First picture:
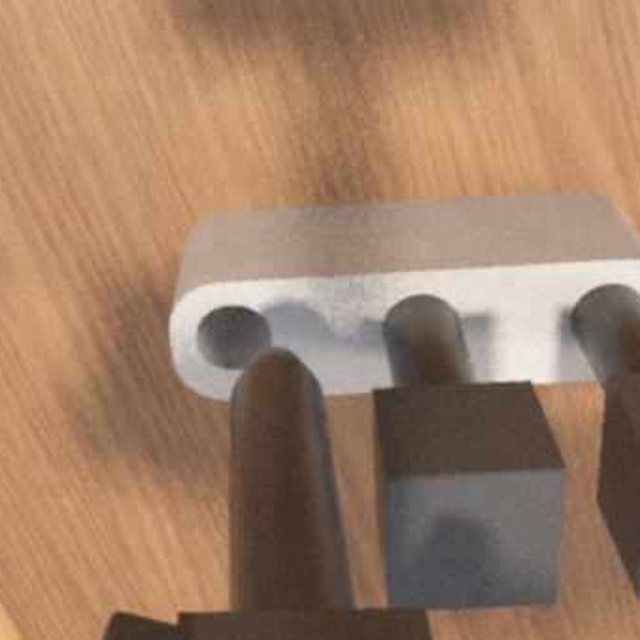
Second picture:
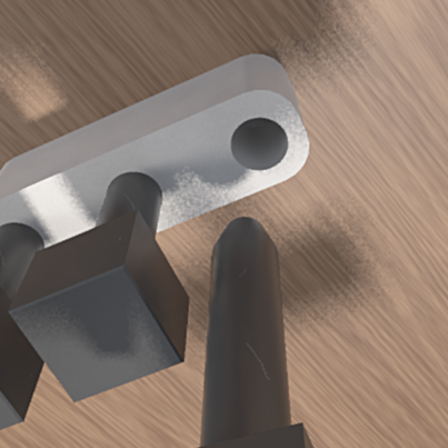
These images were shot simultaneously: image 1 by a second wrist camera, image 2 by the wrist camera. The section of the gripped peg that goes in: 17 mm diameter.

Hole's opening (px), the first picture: [233, 338]
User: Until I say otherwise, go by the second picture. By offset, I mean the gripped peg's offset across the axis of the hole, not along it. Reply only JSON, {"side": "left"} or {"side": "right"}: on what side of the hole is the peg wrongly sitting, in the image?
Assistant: {"side": "left"}
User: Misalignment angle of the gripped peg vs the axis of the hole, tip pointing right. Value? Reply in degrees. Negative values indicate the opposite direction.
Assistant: 1
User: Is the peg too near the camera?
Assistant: No
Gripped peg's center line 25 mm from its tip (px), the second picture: [245, 294]
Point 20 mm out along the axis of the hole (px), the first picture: [229, 390]
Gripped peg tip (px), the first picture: [274, 371]
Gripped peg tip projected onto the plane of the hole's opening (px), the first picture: [275, 296]
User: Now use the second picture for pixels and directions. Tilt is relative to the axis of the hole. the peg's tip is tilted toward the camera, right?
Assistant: yes
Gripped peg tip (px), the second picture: [244, 233]
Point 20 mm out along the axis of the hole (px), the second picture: [262, 173]
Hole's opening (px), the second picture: [259, 144]
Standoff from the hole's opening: 2.90 cm
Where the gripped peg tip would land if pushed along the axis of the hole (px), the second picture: [242, 184]
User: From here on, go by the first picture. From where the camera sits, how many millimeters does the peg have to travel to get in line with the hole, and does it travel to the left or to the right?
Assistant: 8.8 mm, to the left
